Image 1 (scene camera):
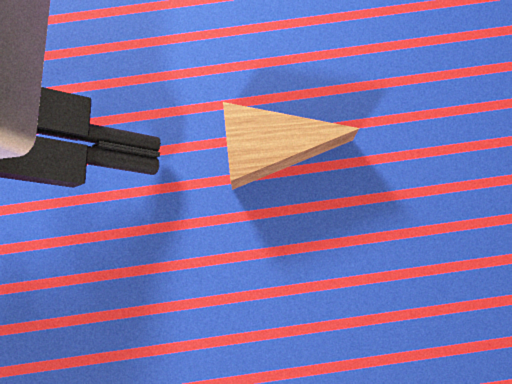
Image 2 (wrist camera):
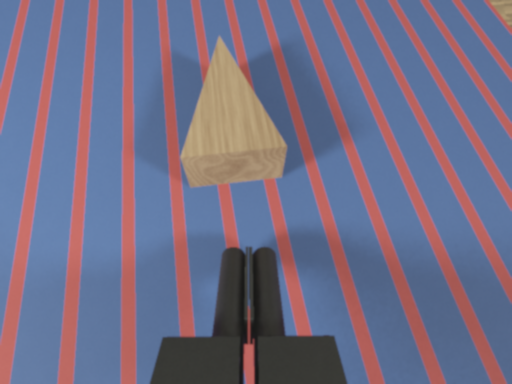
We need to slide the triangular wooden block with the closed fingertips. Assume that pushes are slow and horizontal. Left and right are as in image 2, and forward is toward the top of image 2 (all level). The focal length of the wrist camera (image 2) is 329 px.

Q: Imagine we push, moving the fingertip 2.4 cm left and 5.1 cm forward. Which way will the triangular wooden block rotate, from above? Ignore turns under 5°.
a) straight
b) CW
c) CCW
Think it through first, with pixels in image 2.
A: The push goes from [248, 257] to [193, 141].
In image 2, it goes mostly up.
The center of mass is at [230, 125].
The push's line passes left of the center of mass.
Pushing up, left of the center of mass, turns it clockwise.
Answer: b

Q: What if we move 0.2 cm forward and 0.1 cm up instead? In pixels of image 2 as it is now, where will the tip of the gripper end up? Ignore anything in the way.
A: [249, 252]

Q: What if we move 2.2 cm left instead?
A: [186, 257]

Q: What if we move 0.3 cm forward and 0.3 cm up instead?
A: [249, 247]

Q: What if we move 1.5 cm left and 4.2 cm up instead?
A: [188, 208]
